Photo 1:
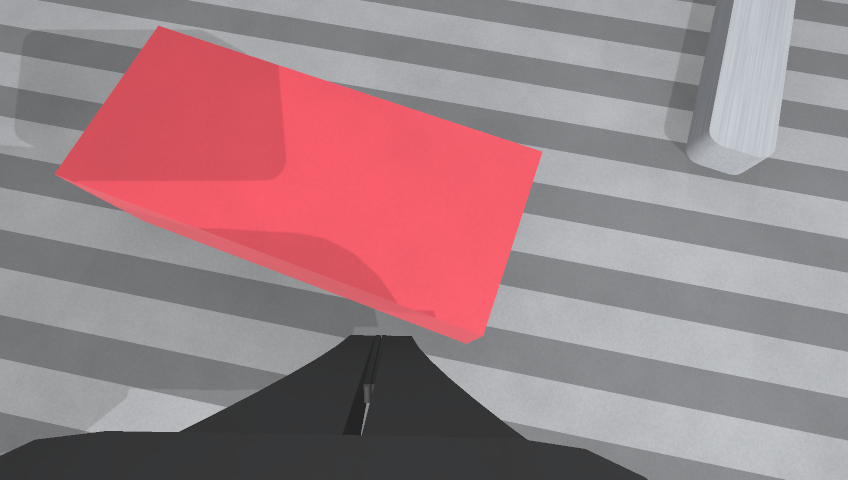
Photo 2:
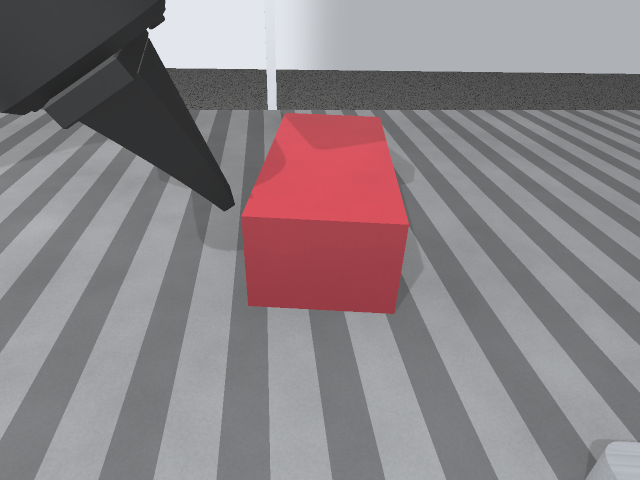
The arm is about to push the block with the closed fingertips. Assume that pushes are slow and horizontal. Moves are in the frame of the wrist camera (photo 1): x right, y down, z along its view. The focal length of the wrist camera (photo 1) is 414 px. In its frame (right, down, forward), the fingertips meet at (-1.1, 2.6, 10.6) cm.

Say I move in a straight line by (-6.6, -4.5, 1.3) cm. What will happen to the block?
It slides, and turns clockwise by about 10° (seen from above).

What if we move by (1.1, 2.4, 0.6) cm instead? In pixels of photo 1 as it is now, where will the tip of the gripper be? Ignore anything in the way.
(423, 426)

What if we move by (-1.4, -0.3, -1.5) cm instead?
(308, 345)

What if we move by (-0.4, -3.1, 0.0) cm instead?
(365, 222)

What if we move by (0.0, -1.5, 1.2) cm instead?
(385, 280)

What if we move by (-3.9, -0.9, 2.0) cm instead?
(259, 296)

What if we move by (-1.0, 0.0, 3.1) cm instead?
(362, 319)
